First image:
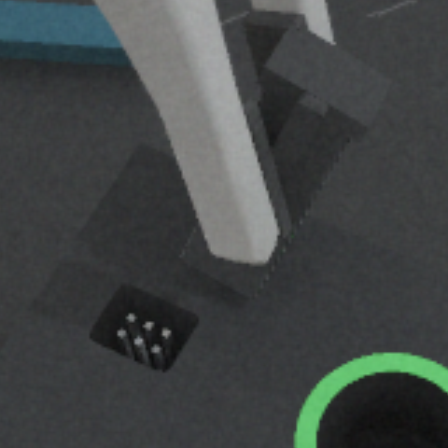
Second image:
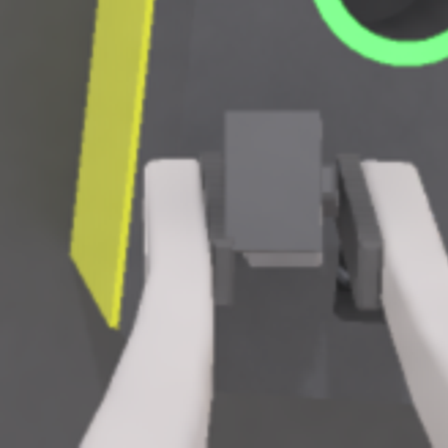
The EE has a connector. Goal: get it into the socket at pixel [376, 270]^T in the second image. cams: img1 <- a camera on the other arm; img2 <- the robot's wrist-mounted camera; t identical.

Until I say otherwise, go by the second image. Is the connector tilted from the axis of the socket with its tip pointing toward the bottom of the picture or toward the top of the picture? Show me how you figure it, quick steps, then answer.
Tip at [284, 216]
20 mm back along its center line: [276, 190]
If it were straight, that would be at [348, 276]
The difference has a component of 83.2 px toward the top of the picture
At about 13.2 px/mm, that's 83.2 / 13.2 = 6.3 mm
Its back end leans asin(6.3 / 20) = 18° that way, so its tip points toward the bottom of the picture
Answer: Down
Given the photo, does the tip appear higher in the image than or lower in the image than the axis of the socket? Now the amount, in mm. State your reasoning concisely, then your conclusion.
Tip at [284, 216], socket at [376, 270]
Gap along the axis ≈ 2.0 mm
Pushed straight in, it lands at [278, 210]
Its miss has a component of 63.8 px toward the top of the picture
Scale that way ≈ 11.51 px/mm
Offset = 63.8 / 11.51 = 5.5 mm
Answer: Higher, 5.5 mm
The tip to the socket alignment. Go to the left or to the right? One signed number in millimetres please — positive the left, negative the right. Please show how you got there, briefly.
Tip at [284, 216], socket at [376, 270]
Gap along the axis ≈ 2.0 mm
Pushed straight in, it lands at [278, 210]
Its miss has a component of 97.9 px to the left
Scale that way ≈ 11.0 px/mm
Offset = 97.9 / 11.0 = 8.9 mm
Answer: -8.9
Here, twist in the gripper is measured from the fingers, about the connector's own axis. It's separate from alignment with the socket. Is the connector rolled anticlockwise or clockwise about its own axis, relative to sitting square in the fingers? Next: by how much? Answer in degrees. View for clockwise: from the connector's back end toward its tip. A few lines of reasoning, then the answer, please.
Across its tip, its midline runs from [247, 216] to [322, 216]
Square in the fingers, that would run from [247, 216] to [322, 216]
So it's rolled about 0°
Answer: 0 degrees
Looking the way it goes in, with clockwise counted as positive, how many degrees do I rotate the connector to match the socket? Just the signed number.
+5
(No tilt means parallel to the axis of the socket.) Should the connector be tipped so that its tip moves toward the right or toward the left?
Its tip should move toward the left.
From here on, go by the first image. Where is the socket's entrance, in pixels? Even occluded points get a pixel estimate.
[144, 327]
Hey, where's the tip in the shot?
[227, 260]
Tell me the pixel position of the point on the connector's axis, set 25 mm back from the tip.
[322, 88]
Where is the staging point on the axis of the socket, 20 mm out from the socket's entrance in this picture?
[113, 218]
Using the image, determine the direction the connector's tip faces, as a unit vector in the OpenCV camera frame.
[-0.39, 0.50, 0.77]
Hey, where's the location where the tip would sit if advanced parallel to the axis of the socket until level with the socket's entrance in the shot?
[229, 270]
